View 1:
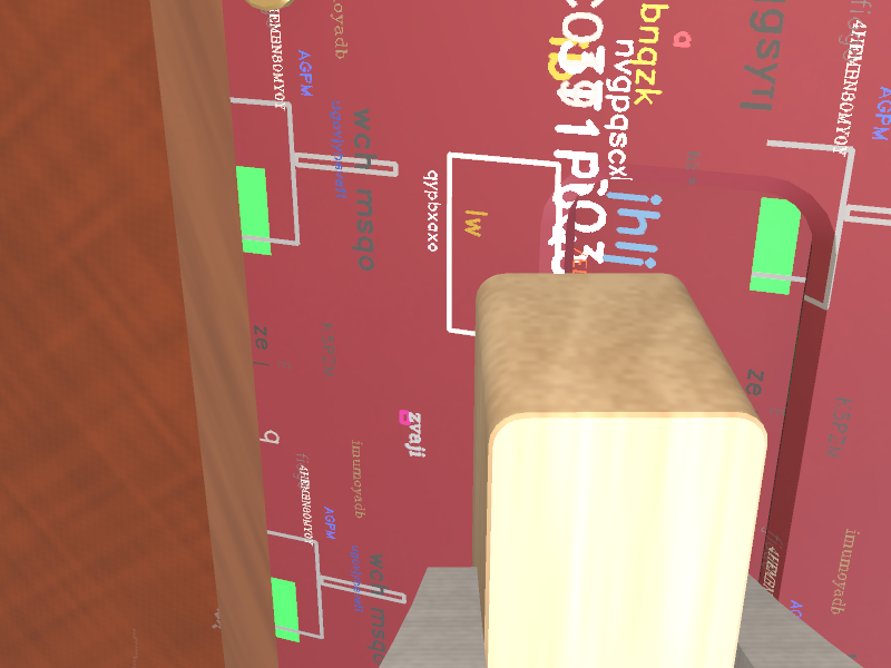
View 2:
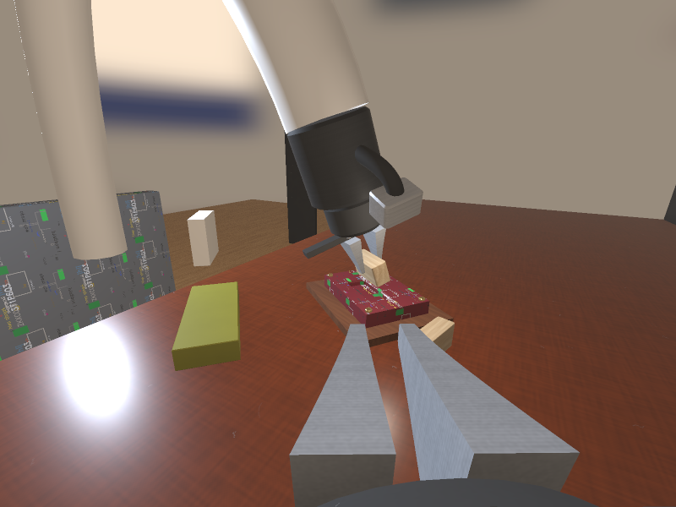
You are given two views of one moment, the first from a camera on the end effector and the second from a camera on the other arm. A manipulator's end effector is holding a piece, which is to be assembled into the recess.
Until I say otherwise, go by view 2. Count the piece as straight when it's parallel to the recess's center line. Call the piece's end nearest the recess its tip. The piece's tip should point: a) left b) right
a

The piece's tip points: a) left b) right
b

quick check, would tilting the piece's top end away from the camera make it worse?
no

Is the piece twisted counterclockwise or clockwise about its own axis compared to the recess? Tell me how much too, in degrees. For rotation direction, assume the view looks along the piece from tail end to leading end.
0 degrees

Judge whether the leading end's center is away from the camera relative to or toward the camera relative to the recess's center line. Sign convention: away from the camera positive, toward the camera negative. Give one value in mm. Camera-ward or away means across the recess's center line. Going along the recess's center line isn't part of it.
3.3

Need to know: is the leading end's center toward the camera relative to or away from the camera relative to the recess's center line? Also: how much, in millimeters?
away, 3.3 mm

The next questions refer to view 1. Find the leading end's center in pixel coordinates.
(567, 520)

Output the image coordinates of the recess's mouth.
(661, 447)

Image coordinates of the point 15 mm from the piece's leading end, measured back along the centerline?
(590, 636)

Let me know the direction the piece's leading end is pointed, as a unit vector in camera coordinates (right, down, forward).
[-0.01, -0.42, 0.91]

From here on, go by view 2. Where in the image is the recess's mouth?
(367, 289)

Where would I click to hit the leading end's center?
(372, 275)

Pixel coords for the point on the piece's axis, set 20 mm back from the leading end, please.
(368, 260)

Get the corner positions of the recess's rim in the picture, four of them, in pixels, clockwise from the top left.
(348, 281), (365, 279), (389, 297), (370, 301)

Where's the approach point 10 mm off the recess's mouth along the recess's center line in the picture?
(367, 280)

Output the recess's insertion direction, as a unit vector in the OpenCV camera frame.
[-0.02, 0.95, 0.32]

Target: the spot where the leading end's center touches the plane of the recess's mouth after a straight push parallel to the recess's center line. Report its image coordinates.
(372, 288)

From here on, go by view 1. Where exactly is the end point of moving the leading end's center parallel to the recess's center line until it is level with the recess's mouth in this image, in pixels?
(600, 439)

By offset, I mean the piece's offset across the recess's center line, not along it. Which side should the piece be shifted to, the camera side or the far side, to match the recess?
The camera side, 1.5 mm.

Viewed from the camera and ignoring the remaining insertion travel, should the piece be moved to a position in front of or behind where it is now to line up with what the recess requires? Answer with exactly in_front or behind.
in_front
